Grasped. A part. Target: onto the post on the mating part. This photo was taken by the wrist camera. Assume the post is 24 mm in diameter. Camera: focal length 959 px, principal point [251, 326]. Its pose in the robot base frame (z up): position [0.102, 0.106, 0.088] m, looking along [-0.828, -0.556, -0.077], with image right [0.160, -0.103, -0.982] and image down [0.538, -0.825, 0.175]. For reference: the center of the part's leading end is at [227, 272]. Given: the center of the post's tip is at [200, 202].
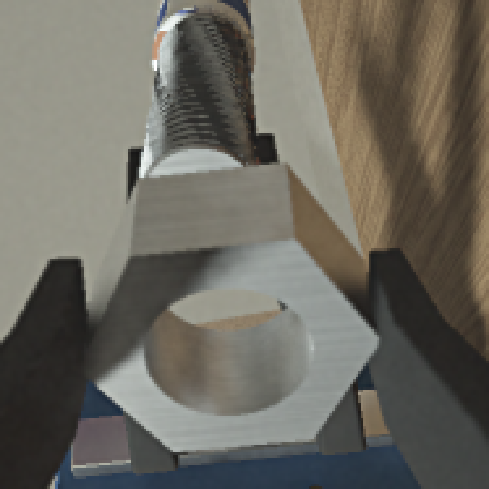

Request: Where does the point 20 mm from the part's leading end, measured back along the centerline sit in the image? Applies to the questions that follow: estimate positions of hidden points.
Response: [228, 353]
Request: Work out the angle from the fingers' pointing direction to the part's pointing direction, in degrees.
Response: 10°
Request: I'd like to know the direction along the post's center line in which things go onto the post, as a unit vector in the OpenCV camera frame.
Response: [-0.03, -0.56, 0.83]
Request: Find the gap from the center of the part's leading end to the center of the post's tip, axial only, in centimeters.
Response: 2.79 cm
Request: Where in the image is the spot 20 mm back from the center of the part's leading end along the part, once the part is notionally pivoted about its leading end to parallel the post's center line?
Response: [229, 342]
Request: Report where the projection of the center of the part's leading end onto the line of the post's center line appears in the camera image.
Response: [198, 279]
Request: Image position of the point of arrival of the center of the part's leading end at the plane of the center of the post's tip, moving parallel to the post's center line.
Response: [225, 196]
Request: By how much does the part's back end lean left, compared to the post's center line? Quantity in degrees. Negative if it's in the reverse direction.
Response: 0
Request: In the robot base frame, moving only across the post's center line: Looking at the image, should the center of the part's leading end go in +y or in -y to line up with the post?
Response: -y
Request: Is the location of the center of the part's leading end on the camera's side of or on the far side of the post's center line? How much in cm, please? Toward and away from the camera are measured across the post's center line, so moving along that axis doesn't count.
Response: Camera's side, 0.14 cm
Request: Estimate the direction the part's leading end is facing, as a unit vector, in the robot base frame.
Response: [-0.98, 0.10, -0.14]
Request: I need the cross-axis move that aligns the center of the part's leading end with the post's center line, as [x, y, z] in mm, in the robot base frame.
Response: [-0.6, -0.8, 4.8]
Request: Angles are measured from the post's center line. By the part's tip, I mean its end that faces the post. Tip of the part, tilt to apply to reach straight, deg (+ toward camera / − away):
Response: -6°
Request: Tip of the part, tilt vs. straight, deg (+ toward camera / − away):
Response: 6°
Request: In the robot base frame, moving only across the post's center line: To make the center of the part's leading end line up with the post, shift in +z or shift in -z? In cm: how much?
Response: +z, 0.48 cm
